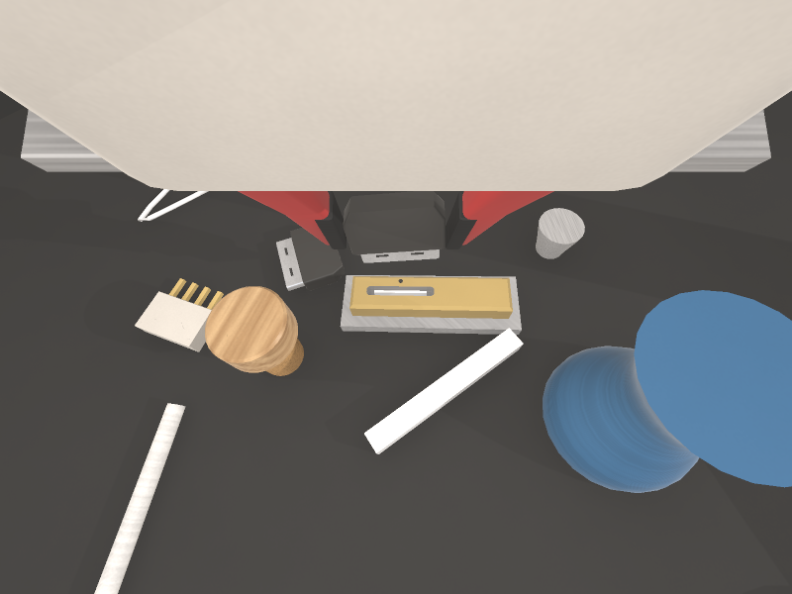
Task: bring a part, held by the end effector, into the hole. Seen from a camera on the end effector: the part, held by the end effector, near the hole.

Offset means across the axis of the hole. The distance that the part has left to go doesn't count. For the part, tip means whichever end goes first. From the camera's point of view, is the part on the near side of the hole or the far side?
The far side.
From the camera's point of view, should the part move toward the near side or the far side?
Toward the near side.
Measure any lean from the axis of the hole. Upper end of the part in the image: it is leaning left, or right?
left
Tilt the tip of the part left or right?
Left
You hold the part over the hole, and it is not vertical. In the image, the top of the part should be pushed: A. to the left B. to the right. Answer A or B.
B
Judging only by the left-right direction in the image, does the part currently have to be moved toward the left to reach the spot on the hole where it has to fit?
Yes
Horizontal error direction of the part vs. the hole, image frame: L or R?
R
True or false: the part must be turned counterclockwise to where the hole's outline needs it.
False
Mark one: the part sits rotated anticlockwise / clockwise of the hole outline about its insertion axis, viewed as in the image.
anticlockwise
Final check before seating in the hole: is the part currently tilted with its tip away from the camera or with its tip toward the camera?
It is tilted with its tip 4.7° toward the camera.
